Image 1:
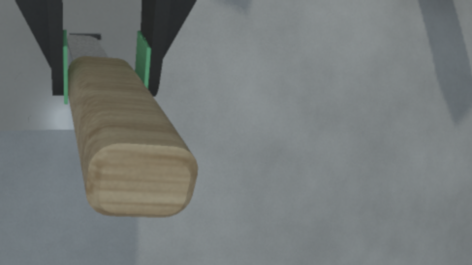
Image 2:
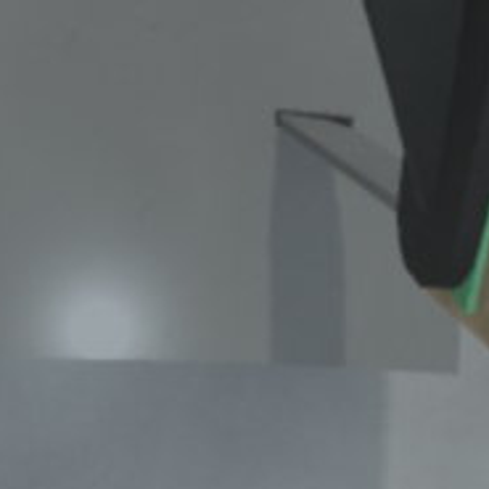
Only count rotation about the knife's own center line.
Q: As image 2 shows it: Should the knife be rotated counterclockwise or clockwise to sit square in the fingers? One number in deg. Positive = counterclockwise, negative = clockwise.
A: 4.0
